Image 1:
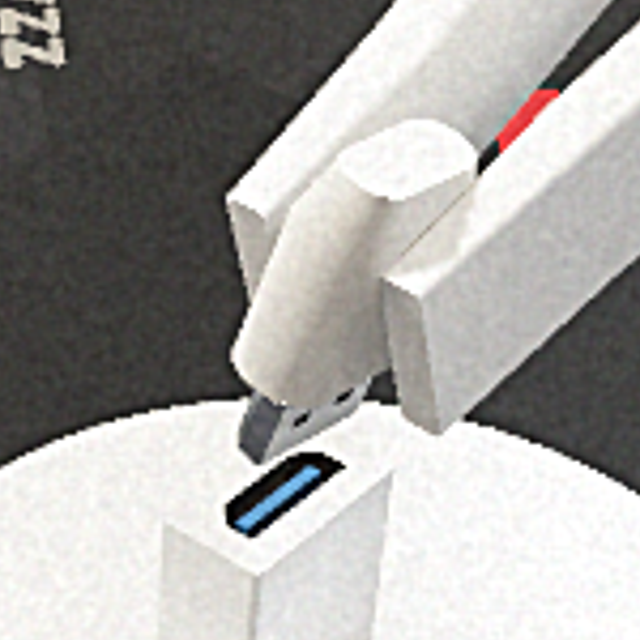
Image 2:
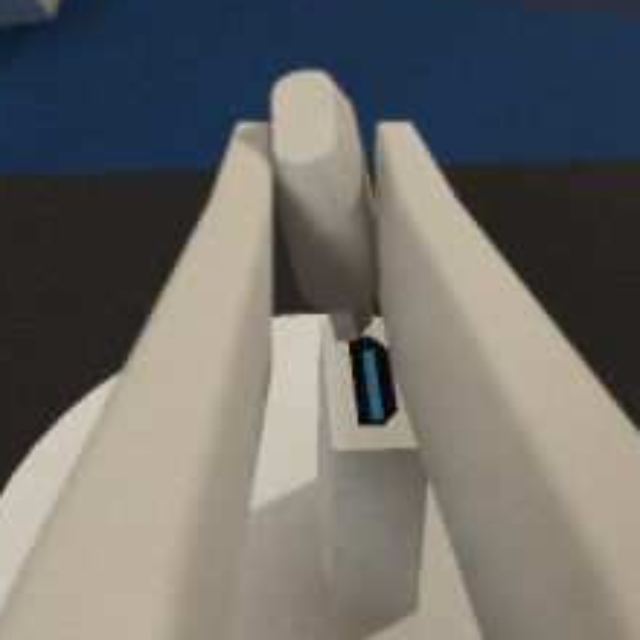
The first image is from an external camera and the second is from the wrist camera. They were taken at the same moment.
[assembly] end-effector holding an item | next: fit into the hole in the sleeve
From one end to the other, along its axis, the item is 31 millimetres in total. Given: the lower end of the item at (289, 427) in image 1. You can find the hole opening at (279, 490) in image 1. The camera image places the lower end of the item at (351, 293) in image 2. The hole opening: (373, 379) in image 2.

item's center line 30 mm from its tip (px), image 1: (404, 167)
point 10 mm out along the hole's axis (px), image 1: (286, 408)
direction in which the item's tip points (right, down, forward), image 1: [-0.22, 0.71, 0.67]
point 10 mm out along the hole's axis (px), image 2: (376, 319)
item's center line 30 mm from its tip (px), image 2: (305, 121)
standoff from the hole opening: 11.3 mm
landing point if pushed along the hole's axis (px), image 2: (349, 360)
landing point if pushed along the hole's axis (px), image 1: (280, 520)
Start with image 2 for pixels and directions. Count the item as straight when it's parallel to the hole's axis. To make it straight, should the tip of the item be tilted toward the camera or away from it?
The tip should be tilted 9.2° toward the camera.
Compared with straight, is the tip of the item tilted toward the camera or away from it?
The tip is tilted 9.2° away from the camera.
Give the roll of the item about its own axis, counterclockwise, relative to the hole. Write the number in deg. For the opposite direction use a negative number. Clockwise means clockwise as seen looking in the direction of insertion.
-2.3
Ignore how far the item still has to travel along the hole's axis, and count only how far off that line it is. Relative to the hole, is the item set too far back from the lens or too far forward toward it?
Too far back from the lens, 2.8 mm.
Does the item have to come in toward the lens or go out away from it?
in
